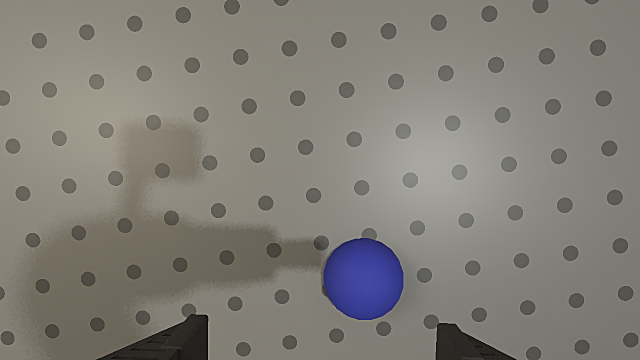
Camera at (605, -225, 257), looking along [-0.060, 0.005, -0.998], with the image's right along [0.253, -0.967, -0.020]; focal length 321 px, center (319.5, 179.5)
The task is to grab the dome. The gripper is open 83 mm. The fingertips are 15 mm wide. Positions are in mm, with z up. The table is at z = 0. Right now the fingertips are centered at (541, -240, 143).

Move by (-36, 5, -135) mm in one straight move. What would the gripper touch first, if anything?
The dome

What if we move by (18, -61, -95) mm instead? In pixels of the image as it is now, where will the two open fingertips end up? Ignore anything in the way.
(357, 257) and (484, 261)

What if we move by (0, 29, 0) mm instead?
(132, 318) and (357, 326)
